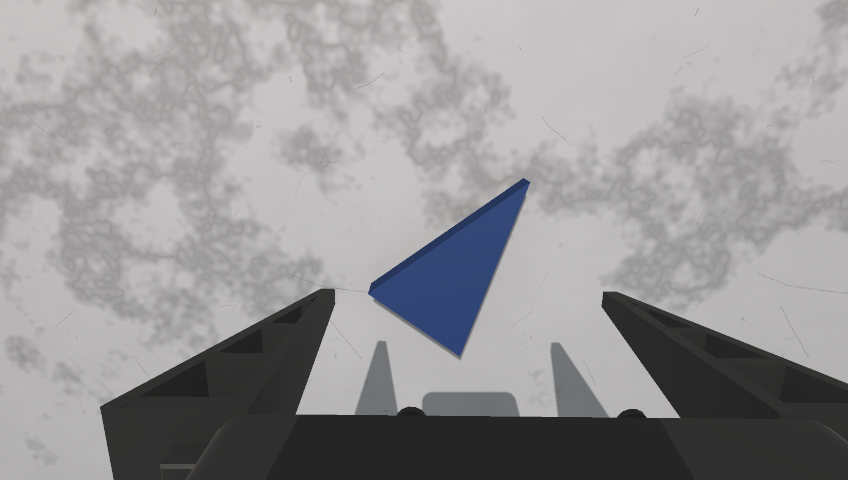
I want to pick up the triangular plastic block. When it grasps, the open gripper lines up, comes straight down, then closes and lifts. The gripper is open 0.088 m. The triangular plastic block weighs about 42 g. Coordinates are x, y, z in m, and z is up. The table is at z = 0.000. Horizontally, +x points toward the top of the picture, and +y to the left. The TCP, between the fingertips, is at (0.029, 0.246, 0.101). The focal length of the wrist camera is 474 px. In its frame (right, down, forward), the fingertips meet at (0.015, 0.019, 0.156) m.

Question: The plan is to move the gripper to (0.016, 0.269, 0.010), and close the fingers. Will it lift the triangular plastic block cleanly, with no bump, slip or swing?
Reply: No.

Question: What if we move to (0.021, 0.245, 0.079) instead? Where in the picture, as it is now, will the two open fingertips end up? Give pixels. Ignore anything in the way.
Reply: (348, 293) and (581, 295)

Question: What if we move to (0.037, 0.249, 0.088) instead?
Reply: (332, 262) and (582, 265)
